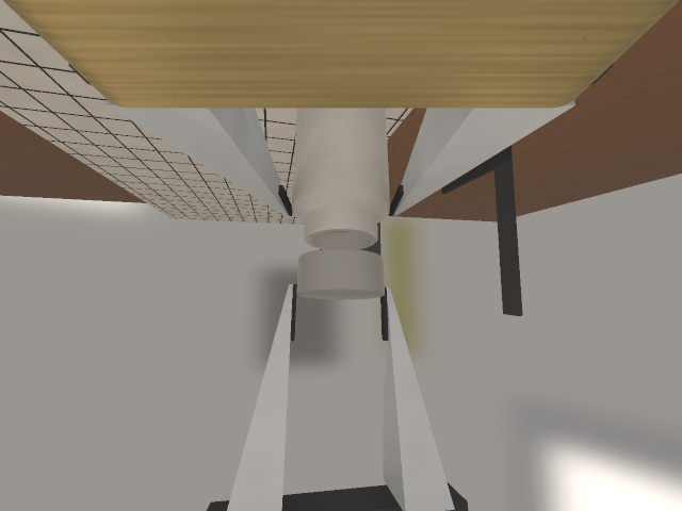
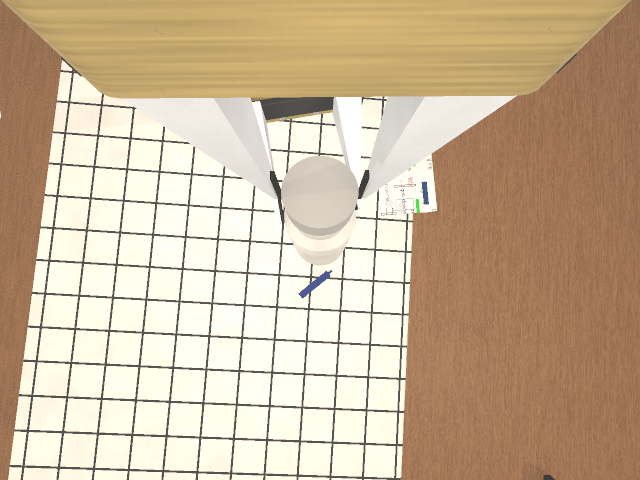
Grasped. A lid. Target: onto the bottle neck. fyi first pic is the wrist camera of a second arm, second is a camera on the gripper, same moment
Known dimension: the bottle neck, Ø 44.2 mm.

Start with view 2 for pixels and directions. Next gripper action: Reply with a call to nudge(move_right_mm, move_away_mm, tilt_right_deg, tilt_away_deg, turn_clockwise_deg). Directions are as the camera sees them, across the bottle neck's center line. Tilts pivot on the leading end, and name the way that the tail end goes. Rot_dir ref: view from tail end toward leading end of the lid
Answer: nudge(0.0, 0.0, 0, 0, 0)
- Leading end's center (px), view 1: [340, 260]
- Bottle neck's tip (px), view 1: [340, 241]
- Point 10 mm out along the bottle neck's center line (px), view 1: [340, 257]
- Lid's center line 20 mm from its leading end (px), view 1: [340, 294]
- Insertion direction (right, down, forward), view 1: [0.00, -0.97, 0.26]
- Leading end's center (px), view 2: [319, 202]
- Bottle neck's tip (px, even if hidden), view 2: [319, 208]
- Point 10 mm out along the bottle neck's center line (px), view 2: [319, 203]
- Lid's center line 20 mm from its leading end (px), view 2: [319, 191]
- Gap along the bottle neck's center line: 12 mm
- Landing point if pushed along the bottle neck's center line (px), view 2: [319, 208]
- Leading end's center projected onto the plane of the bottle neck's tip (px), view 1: [340, 241]
